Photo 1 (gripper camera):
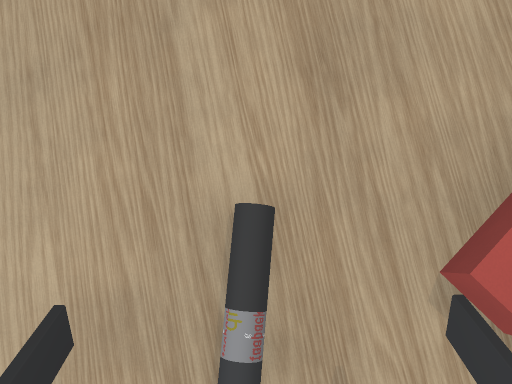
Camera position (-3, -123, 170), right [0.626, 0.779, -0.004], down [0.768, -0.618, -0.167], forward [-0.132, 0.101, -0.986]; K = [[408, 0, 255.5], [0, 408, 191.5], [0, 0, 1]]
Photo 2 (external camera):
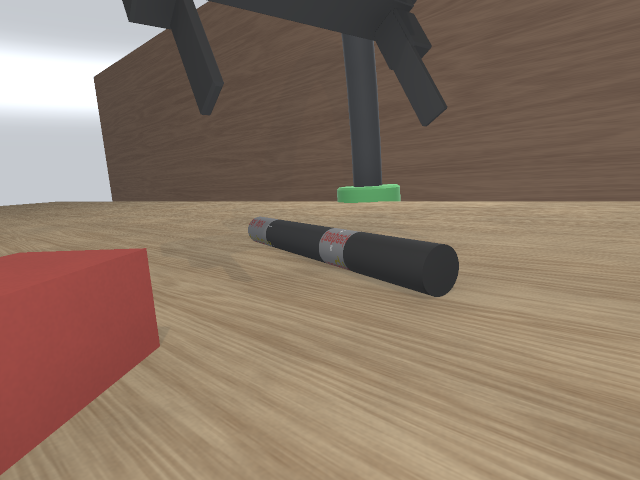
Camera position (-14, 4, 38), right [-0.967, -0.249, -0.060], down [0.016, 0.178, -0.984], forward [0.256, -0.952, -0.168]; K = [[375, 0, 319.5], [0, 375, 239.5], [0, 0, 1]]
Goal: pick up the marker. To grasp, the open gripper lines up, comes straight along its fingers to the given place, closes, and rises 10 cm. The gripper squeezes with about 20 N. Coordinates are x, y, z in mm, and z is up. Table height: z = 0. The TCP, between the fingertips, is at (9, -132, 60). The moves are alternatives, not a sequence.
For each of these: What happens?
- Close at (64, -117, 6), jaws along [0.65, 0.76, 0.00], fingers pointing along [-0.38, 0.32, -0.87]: A finger hits the marker on the way in.
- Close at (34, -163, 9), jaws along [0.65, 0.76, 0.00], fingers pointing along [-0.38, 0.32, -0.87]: It's held firmly, and lifts cleanly.
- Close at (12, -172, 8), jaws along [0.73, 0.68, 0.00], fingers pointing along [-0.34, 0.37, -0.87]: It's held firmly, and lifts cleanly.
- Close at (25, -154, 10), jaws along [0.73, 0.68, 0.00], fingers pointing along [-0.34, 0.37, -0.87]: It's held firmly, and lifts cleanly.
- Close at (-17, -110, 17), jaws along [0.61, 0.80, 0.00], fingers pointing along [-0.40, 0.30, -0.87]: It slips out of the fingers as they lift.
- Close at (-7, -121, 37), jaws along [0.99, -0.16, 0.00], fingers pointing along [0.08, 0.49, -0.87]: The fingers miss it, and close on air.
